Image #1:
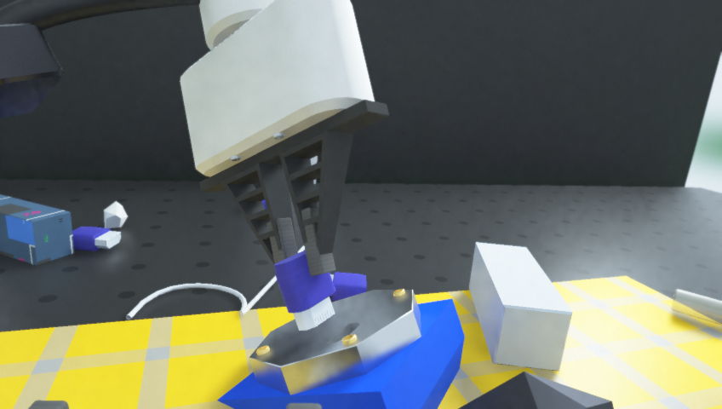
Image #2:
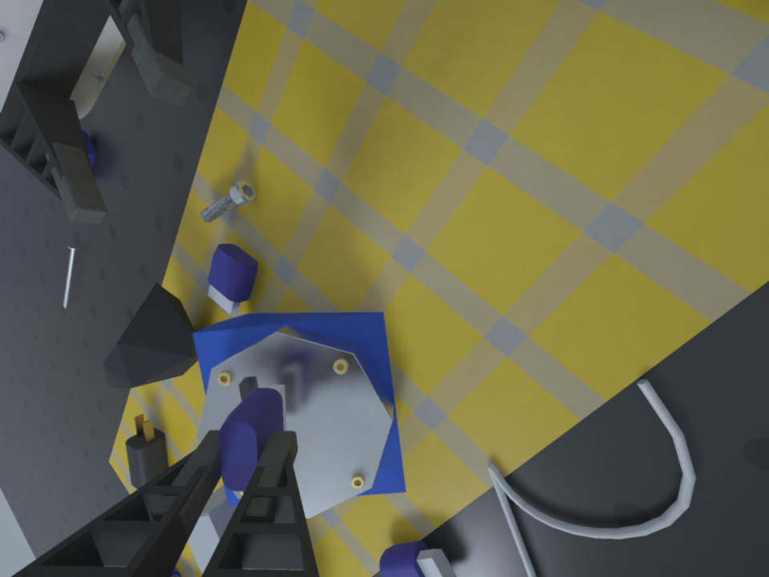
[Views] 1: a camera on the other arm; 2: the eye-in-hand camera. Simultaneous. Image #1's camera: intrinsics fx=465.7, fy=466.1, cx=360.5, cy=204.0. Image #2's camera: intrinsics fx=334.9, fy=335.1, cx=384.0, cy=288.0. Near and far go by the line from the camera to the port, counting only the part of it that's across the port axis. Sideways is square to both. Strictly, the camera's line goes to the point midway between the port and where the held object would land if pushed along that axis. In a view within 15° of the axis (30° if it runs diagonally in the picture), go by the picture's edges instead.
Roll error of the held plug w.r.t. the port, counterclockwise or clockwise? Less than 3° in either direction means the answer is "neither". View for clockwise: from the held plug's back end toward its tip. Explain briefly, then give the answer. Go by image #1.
Across its tip, its midline runs from (305, 330) to (332, 311)
Matched to the port, that would run from (307, 330) to (330, 312)
So it's rolled about 7° clockwise
Answer: Clockwise

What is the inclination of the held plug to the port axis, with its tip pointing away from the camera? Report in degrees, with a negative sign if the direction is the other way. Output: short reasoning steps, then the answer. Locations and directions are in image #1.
If it were straight, the held plug would be seen about 75° from end-on
It's seen about 75° from end-on
Its back end leans 75 - 75 = 0°
Answer: 0

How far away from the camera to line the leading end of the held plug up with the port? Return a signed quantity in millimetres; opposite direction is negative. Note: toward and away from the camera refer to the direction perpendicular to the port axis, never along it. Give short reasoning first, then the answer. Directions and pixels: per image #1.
Image #1: tip at (319, 320), port at (345, 332)
Image #2: tip at (276, 407), port at (250, 399)
Let g be the gap along the axis, d the offset away from image #1's camera, and s the offset to the right in image #1
s ≈ -10.0 mm
In image #1 it looks 9.5 mm out along the axis: 0.96 g + 0.29 d + 0.01 s = 9.5
In image #2 it looks 10.3 mm across the axis (right is positive): 1.0 d - 0.02 s = 10.3
Solving: g = 6.9 mm, d = 10.1 mm
Answer: -10.1

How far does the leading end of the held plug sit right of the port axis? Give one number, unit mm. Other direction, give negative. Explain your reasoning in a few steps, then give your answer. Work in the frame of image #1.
Tip at (319, 320), port at (345, 332)
Gap along the axis ≈ 6.8 mm
Pushed straight in, it lands at (324, 333)
Its miss has a component of 20.8 px left
Scale that way ≈ 2.08 px/mm
Offset = 20.8 / 2.08 = 10.0 mm
Answer: -10.0
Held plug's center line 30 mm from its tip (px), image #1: (299, 263)
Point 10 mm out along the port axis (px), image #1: (338, 312)
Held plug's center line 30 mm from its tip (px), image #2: (244, 449)
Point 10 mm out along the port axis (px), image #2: (240, 410)
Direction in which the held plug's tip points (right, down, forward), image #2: [0.04, -0.14, 0.99]
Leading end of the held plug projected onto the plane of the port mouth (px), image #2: (281, 400)

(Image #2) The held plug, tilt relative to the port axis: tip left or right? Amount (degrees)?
0°

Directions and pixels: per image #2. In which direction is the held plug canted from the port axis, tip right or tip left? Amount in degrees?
0°

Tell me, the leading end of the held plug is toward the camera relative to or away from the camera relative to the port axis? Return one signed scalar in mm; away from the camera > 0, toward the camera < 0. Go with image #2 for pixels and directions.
-9.2

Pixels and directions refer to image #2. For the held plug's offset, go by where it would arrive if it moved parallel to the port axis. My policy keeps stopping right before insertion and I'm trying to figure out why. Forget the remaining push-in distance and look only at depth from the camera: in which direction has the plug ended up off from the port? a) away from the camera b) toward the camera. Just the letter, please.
b
